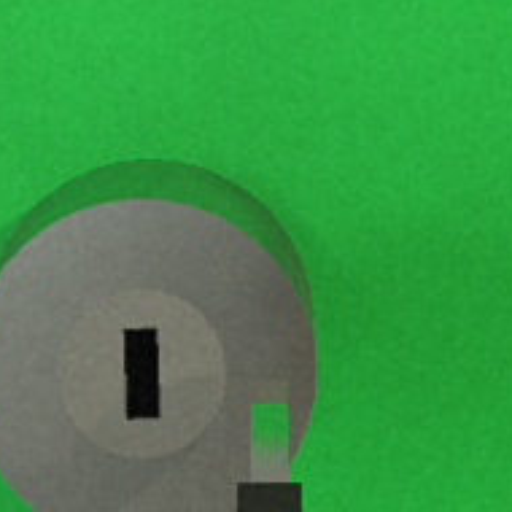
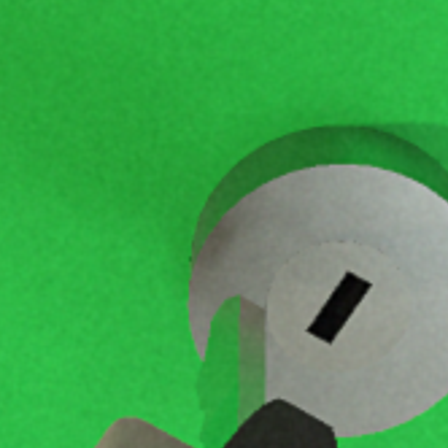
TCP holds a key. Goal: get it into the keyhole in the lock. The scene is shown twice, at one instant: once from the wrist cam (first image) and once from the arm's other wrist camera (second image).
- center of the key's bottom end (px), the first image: (269, 394)
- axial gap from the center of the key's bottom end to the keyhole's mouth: 8.0 mm
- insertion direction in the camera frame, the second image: [0.00, -0.59, 0.81]
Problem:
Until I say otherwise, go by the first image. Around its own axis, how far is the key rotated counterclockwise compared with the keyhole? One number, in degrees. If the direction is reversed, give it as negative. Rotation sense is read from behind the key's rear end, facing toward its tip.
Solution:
-1.9
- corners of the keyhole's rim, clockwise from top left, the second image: (347, 269), (373, 284), (330, 344), (305, 331)
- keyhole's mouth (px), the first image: (142, 373)
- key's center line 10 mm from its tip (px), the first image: (269, 469)
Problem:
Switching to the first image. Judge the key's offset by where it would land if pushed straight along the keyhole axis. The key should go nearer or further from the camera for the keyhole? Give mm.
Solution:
Further, 3.0 mm.
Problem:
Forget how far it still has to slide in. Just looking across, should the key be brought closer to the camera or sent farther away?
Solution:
farther away
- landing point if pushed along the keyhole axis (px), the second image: (231, 273)
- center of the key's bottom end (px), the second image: (230, 316)
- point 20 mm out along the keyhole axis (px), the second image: (348, 425)
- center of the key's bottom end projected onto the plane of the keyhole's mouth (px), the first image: (269, 343)
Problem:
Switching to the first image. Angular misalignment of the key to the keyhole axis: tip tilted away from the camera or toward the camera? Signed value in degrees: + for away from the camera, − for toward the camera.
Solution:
-0.2
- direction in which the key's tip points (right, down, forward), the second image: [0.00, -0.59, 0.81]
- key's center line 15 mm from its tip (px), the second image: (228, 407)
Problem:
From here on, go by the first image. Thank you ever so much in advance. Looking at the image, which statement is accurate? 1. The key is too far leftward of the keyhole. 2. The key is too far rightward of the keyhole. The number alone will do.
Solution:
2
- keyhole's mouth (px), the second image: (338, 307)
